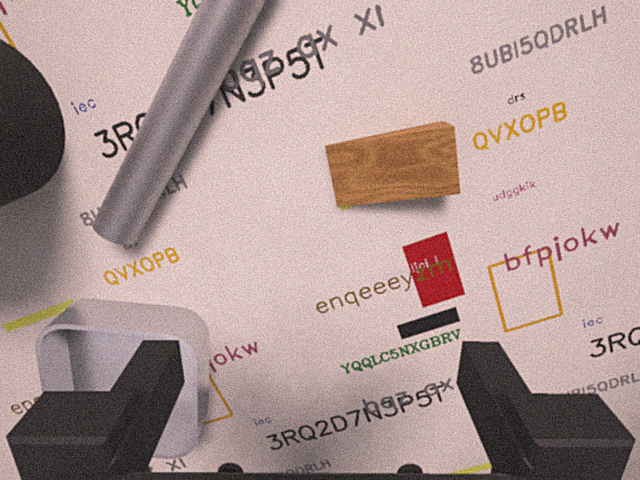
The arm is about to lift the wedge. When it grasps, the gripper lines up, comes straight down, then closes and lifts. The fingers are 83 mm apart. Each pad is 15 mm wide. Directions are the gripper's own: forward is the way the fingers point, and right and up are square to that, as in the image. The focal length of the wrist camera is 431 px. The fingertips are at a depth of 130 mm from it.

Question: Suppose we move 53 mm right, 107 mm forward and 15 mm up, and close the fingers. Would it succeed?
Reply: No
